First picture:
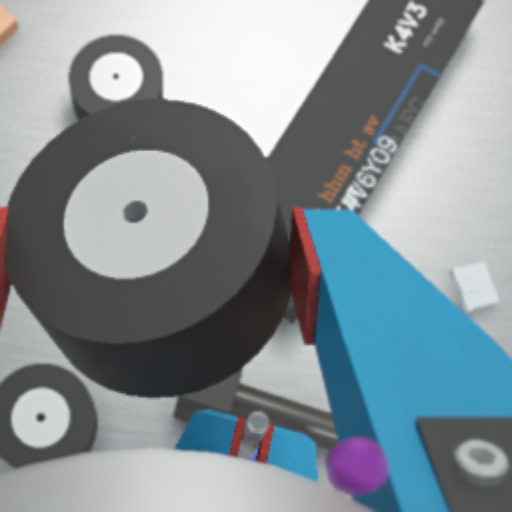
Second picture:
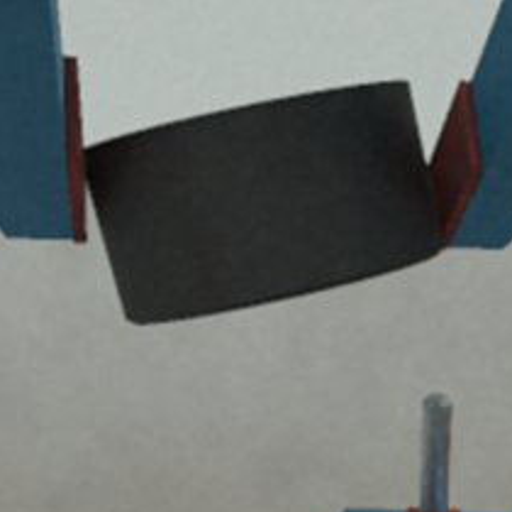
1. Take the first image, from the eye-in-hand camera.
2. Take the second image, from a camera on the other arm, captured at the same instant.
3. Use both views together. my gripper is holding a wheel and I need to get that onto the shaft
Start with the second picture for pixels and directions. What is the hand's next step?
Swing the wheel's rear end 14° to the right and 10° nearer to the camera, pivoting on its leading end. Shift the wheel 19 mm to the right and 20 mm nearer to the camera. Then push it straight on.
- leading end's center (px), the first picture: [167, 278]
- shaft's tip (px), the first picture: [258, 422]
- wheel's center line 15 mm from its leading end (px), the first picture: [146, 234]
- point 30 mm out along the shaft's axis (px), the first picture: [271, 394]
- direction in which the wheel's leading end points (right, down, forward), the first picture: [0.24, 0.54, 0.81]
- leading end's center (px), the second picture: [288, 286]
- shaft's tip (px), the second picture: [437, 396]
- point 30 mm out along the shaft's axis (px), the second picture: [445, 144]
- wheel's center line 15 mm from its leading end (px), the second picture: [259, 173]
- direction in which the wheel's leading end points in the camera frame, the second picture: [0.21, 0.94, 0.26]
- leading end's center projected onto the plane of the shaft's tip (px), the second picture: [289, 343]
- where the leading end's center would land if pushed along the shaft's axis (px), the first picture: [168, 290]

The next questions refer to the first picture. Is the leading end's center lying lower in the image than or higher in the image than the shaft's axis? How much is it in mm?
23 mm higher

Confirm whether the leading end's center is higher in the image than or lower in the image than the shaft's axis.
higher
